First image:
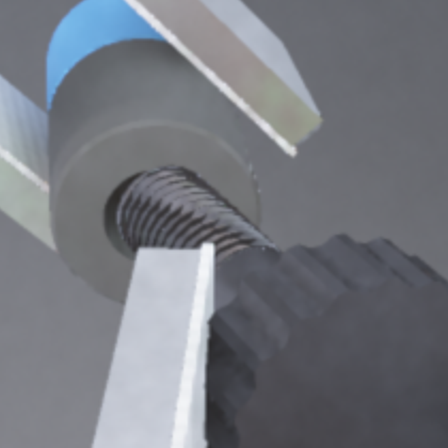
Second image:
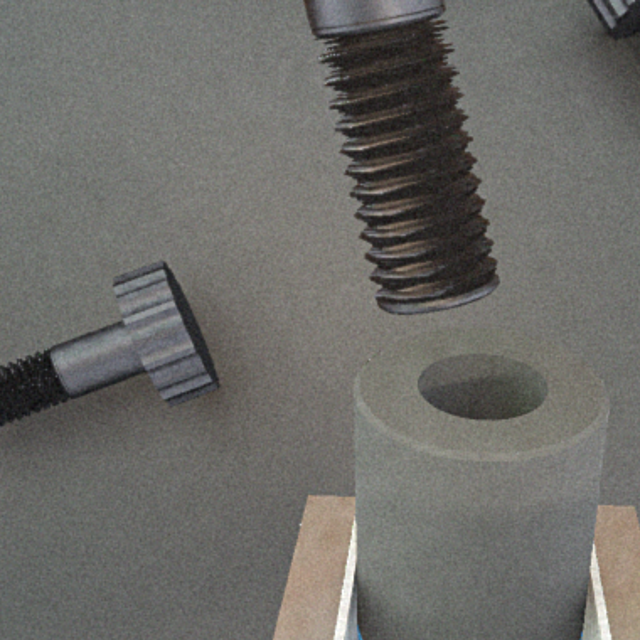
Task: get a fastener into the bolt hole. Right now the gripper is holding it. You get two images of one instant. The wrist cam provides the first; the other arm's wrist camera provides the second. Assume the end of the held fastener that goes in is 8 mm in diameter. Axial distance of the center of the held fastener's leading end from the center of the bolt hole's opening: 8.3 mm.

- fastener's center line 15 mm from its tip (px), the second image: (384, 42)
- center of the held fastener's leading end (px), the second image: (439, 295)
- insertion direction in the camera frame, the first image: [-0.25, -0.46, 0.85]
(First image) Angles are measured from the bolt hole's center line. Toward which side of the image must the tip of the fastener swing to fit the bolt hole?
Right
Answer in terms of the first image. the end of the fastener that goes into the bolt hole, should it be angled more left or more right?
right
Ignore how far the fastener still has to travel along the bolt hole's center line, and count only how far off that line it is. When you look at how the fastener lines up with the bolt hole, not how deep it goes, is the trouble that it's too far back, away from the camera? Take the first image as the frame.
No
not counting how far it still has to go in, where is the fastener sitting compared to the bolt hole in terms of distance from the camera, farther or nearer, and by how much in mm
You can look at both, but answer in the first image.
nearer, 4.5 mm
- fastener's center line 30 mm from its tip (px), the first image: (339, 385)
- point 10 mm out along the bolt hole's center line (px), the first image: (165, 272)
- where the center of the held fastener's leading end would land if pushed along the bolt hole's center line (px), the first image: (157, 168)
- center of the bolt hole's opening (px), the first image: (157, 218)
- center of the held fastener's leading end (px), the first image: (163, 210)
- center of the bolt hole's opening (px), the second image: (483, 385)
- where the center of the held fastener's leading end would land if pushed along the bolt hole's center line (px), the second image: (436, 409)
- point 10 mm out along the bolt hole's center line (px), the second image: (490, 249)
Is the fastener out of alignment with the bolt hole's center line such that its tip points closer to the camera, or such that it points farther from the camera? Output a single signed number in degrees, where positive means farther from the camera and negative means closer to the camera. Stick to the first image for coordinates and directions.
-1
